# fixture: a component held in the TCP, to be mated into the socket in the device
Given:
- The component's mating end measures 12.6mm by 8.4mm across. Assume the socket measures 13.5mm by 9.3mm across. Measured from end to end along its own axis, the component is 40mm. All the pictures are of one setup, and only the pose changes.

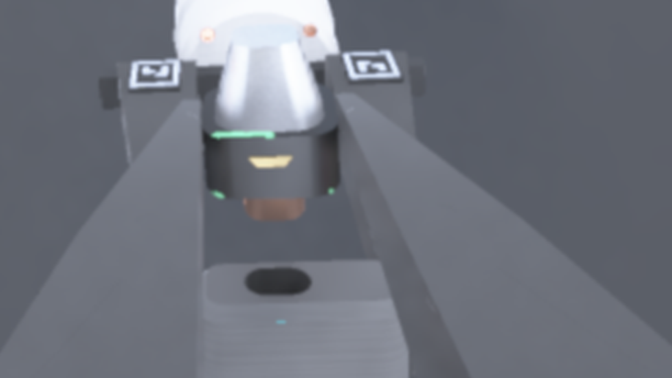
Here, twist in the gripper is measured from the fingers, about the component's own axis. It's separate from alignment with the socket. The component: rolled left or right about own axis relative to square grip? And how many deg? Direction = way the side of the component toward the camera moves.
left, 4 degrees

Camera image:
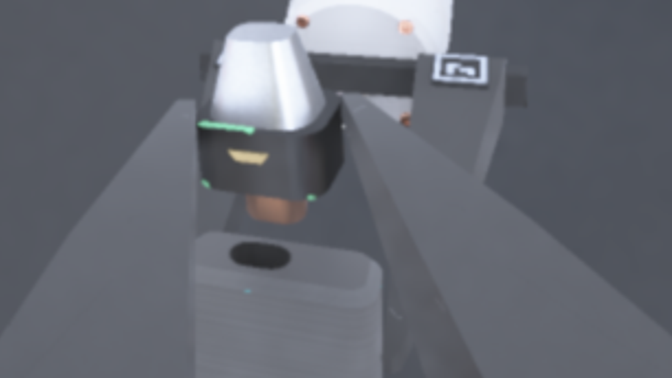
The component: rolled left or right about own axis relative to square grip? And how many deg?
left, 24 degrees

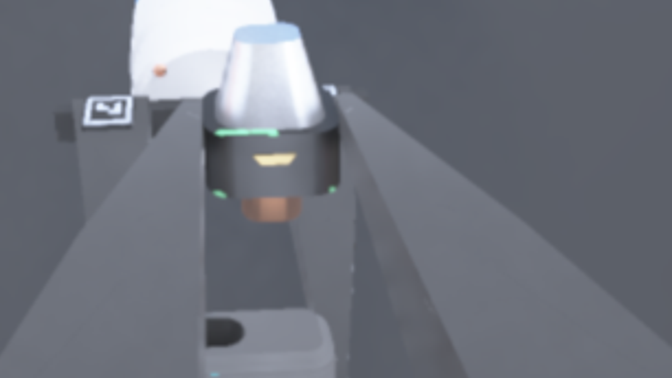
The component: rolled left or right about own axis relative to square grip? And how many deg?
0 degrees

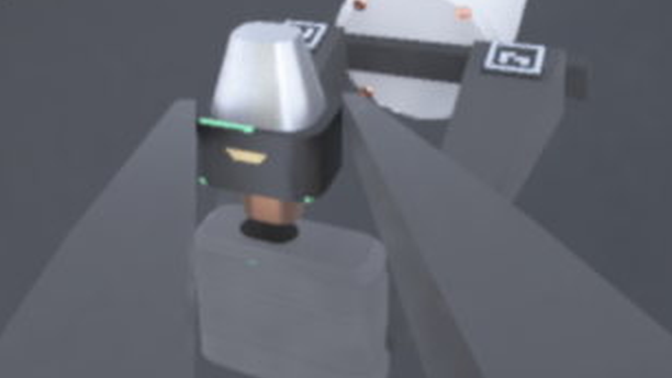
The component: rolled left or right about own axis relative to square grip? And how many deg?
left, 25 degrees

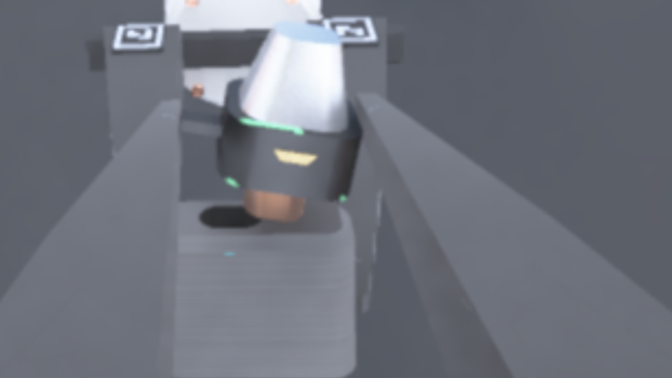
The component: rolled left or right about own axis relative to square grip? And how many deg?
0 degrees

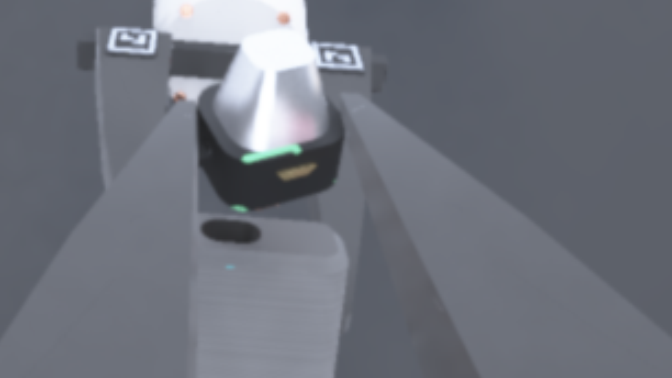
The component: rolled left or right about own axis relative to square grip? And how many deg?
right, 21 degrees
